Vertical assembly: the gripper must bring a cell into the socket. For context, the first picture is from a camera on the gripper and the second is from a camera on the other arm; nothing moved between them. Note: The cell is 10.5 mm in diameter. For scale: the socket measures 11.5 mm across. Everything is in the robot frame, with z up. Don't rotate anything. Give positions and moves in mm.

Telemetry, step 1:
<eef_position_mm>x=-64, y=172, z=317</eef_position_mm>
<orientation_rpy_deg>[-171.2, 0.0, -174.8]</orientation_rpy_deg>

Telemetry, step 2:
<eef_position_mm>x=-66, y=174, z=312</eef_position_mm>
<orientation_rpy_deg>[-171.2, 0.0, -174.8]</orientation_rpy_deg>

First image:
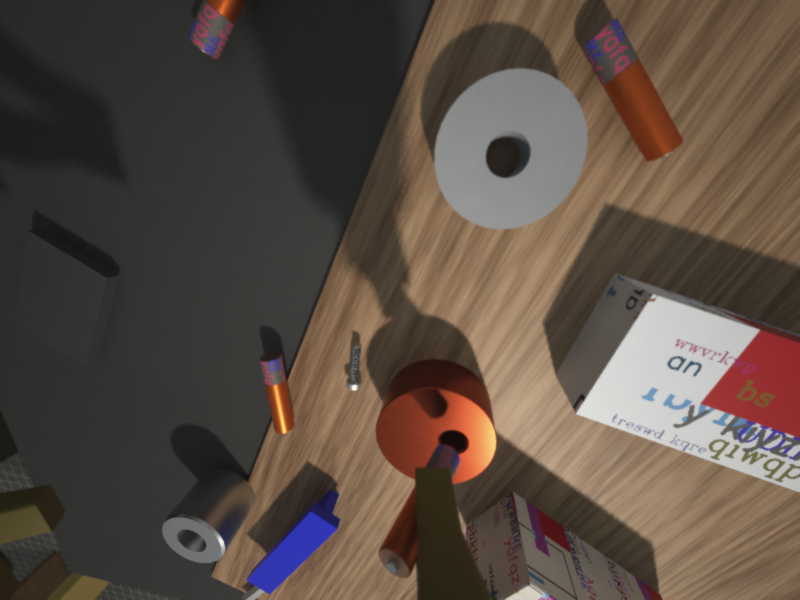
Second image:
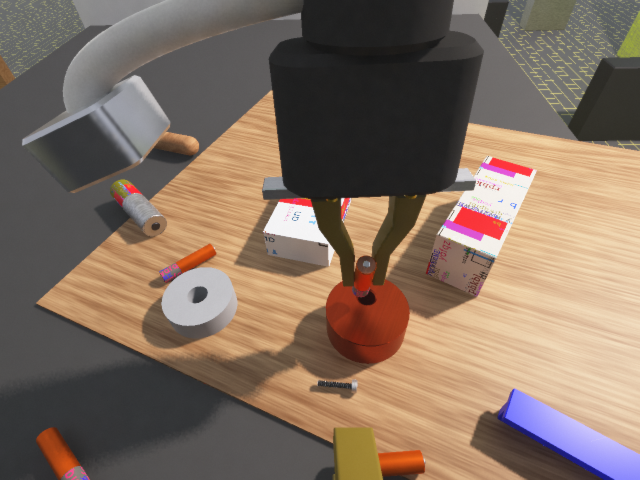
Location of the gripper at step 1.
x=-64, y=172, z=317
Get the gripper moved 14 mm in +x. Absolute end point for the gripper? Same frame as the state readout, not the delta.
x=-52, y=174, z=312
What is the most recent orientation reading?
[-171.2, 0.0, -174.8]
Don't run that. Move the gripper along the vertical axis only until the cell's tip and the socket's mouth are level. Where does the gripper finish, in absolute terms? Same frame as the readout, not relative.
x=-66, y=174, z=300
